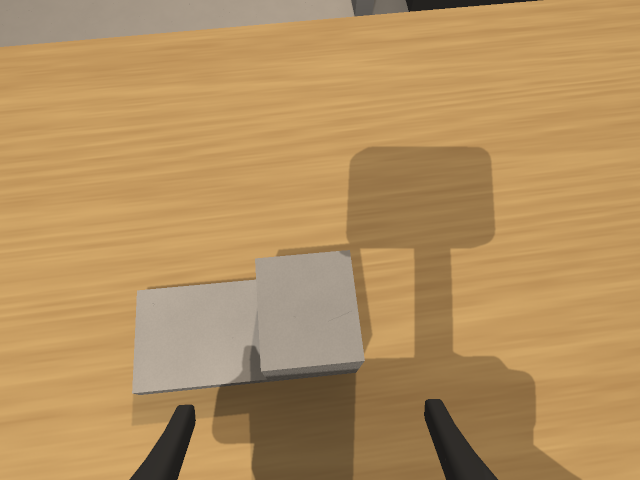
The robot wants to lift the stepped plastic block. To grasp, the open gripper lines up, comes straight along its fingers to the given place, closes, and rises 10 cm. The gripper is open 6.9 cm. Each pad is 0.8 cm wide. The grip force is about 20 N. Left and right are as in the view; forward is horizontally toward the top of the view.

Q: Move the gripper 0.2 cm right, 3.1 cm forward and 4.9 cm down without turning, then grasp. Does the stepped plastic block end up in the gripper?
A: Yes

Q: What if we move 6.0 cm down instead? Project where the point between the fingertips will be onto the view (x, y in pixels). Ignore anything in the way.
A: (310, 417)

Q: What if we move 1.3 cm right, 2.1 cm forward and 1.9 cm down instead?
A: (346, 351)

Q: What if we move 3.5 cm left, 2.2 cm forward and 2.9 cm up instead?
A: (176, 317)

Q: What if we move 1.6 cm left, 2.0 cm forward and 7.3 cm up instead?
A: (220, 269)
